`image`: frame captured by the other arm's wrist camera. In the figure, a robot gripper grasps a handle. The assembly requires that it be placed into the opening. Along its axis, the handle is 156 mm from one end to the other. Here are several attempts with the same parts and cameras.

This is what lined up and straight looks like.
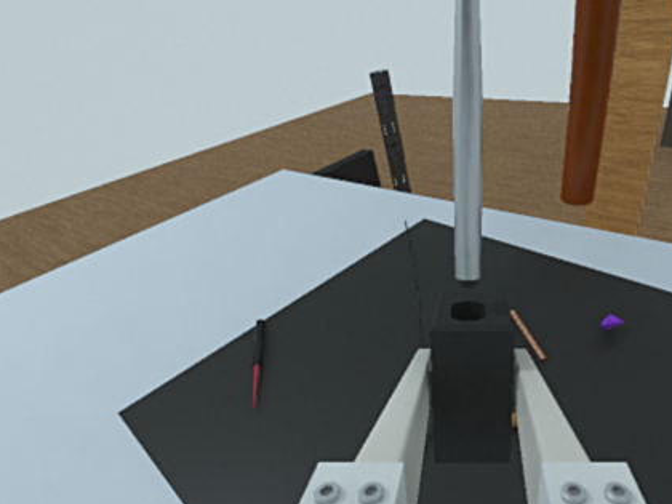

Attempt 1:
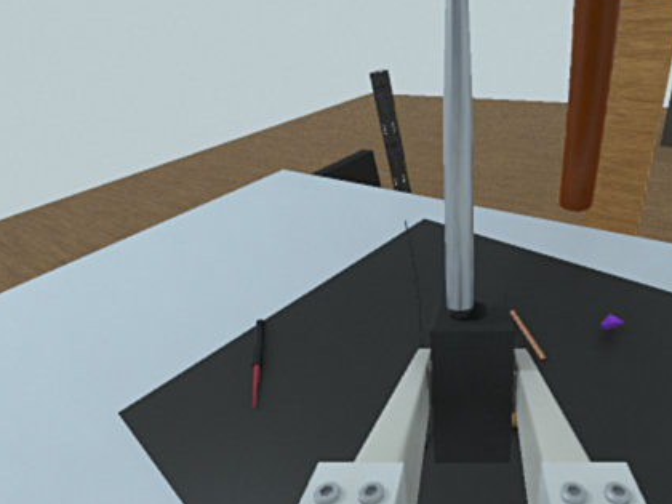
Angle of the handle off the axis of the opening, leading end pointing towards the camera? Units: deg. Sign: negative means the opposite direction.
0
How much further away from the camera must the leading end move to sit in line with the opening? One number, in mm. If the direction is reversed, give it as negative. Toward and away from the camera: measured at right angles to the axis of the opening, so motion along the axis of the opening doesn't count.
5

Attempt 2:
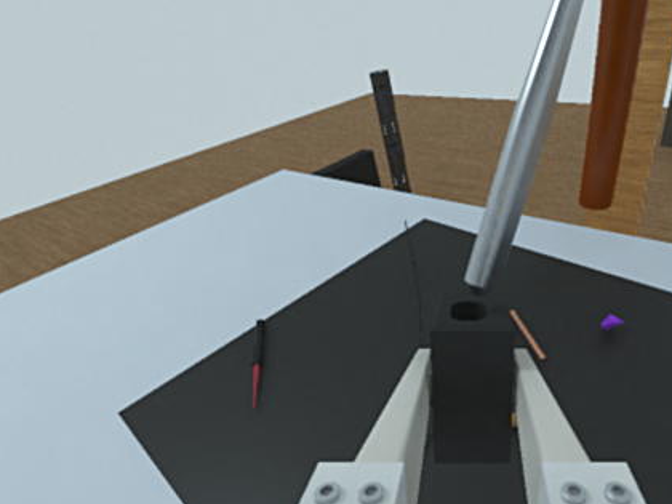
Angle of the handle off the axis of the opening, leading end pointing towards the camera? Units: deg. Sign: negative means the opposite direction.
1
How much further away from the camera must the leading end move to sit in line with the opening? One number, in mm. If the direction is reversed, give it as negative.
0
